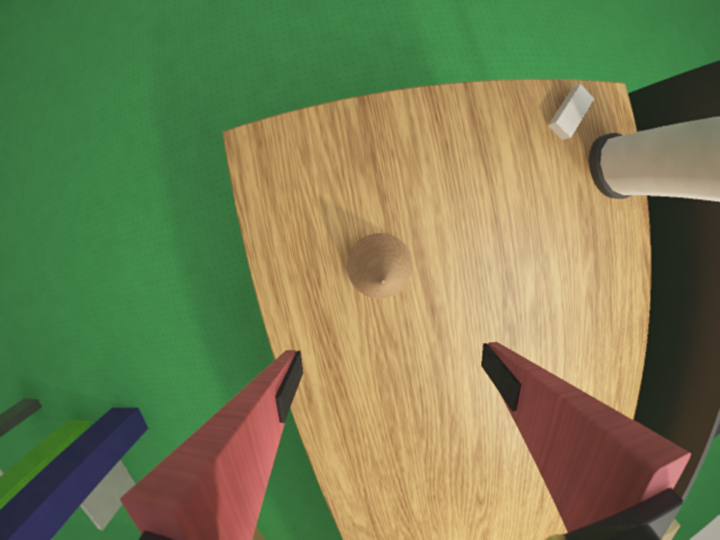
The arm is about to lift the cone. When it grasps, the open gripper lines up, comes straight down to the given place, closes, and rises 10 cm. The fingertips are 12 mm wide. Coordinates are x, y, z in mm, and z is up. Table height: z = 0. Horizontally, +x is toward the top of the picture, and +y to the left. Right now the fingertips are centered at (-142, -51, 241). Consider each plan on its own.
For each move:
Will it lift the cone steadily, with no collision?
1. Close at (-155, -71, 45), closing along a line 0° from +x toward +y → No
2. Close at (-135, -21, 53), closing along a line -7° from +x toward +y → No
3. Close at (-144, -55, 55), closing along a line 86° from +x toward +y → Yes
